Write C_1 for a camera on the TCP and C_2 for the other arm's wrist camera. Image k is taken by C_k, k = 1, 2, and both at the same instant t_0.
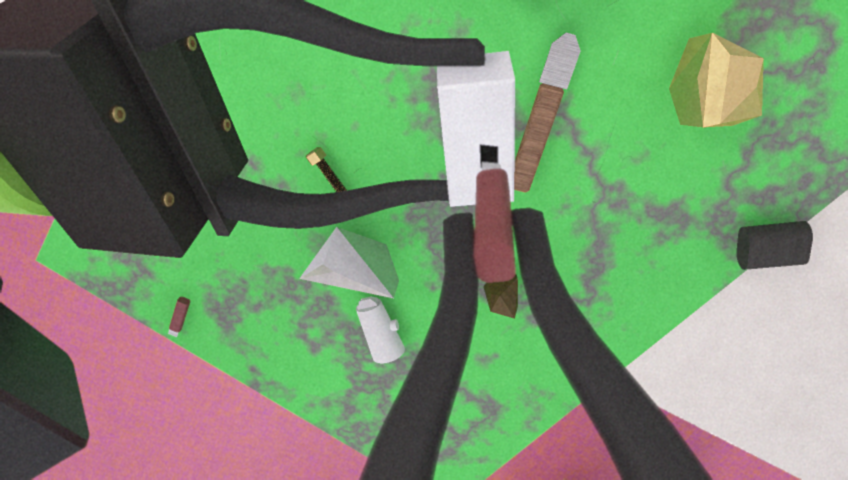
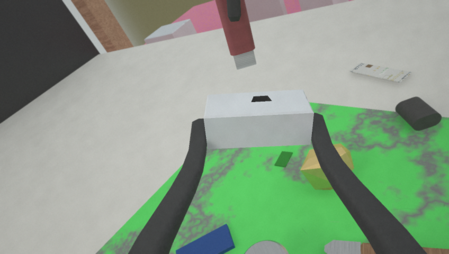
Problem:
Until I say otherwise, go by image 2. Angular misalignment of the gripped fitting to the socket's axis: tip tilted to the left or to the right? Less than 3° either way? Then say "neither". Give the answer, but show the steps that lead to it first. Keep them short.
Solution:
Tip at [246, 64]
10 mm back along its center line: [240, 41]
If it were straight, that would be at [245, 39]
The difference has a component of 5.0 px to the left
At about 2.62 px/mm, that's 5.0 / 2.62 = 1.9 mm
Its rear end leans asin(1.9 / 10) = 11° that way, so its tip points to the right
Final answer: right
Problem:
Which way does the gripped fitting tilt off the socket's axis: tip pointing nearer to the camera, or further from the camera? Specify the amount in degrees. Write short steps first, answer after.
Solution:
If it were straight, the gripped fitting would be seen about 69° from end-on
It's seen about 65° from end-on
Its rear end leans 69 - 65 = 4° nearer to the camera, so its tip points further from the camera
Final answer: further, 4°
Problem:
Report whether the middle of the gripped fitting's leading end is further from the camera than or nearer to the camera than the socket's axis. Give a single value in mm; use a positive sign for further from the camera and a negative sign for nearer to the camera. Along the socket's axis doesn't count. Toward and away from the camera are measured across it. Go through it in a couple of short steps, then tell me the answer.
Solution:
Image 2: tip at [246, 64], socket at [261, 98]
Image 1: tip at [492, 173], socket at [489, 155]
Let g be the gap along the axis, d the offset away from image 2's camera, and s the offset to the right in image 2
s ≈ -5.9 mm
In image 2 it looks 13.7 mm out along the axis: 0.89 g + 0.46 d + 0.01 s = 13.7
In image 1 it looks 0.3 mm across the axis (right is positive): 0.99 d - 0.13 s = 0.3
Solving: g = 15.7 mm, d = -0.5 mm
Final answer: -0.5
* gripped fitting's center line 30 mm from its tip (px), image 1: [494, 237]
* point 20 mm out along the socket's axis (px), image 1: [495, 201]
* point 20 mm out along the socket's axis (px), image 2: [260, 53]
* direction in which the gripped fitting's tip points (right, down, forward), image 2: [0.27, 0.77, 0.57]
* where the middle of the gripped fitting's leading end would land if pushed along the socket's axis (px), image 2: [247, 99]
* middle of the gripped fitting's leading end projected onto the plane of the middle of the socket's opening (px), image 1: [488, 139]
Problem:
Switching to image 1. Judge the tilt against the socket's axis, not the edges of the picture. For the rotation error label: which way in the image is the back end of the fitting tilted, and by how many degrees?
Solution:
Left, 3°
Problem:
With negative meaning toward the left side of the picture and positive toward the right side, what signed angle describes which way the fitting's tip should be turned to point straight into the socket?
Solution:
-3°
